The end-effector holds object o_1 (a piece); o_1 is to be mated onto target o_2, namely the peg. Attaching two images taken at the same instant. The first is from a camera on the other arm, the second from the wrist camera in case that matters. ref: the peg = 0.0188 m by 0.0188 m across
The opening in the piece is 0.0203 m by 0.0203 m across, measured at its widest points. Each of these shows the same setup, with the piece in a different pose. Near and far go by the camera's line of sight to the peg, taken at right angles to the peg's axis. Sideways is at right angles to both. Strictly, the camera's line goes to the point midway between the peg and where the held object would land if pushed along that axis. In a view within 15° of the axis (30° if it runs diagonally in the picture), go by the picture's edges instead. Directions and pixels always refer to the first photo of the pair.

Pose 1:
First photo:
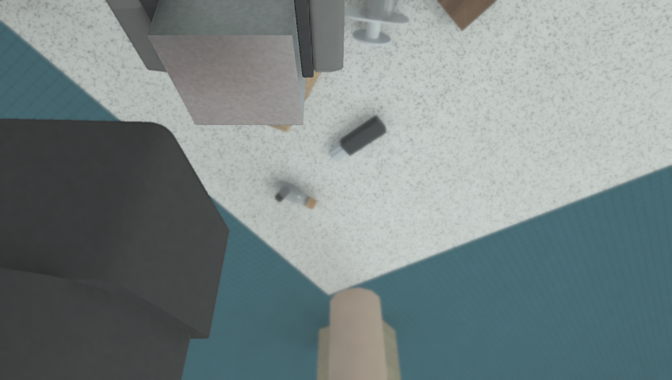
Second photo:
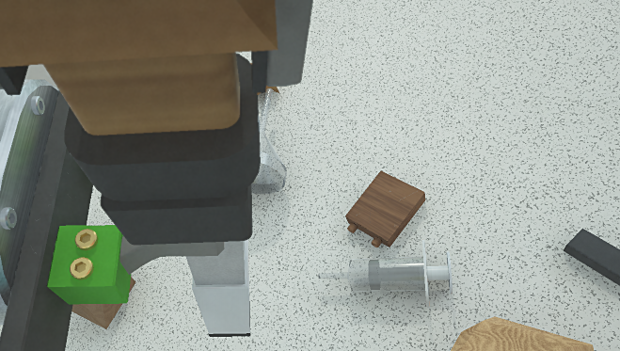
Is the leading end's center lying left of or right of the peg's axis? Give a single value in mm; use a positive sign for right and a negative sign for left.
-13.2
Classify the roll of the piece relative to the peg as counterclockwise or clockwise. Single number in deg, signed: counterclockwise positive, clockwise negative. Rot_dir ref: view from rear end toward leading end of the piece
0
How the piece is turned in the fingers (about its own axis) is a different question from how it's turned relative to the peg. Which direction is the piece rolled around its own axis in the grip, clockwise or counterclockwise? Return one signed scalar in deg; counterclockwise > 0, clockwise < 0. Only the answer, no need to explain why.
0
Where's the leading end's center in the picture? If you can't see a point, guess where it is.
[104, 187]
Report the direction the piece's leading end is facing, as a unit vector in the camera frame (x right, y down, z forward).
[0.03, -0.86, 0.51]

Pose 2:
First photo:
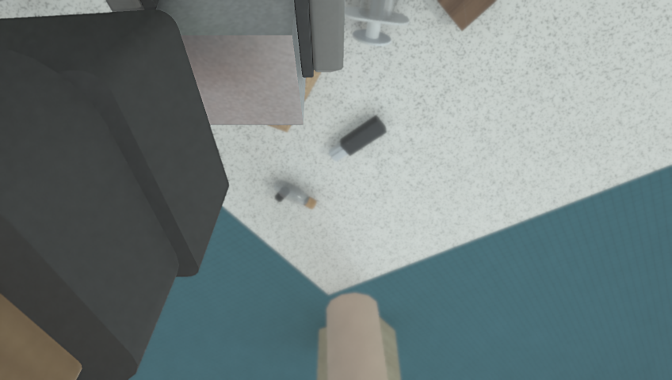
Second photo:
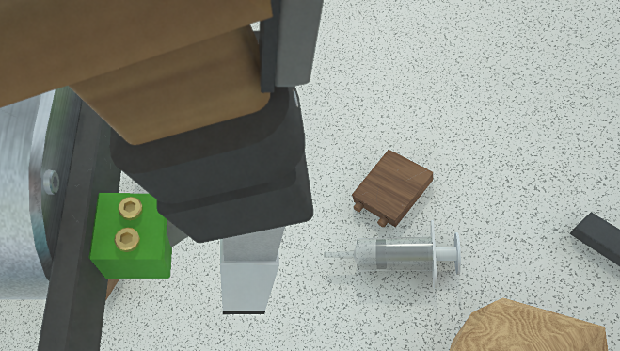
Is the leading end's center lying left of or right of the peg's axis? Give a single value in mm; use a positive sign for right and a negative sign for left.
-14.6
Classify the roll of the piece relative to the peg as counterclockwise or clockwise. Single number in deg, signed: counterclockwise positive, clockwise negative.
4
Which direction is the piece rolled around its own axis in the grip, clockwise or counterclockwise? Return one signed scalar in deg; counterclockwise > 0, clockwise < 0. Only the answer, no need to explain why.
4
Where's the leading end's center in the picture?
[110, 119]
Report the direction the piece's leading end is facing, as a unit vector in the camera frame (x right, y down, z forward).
[0.02, -0.66, 0.75]
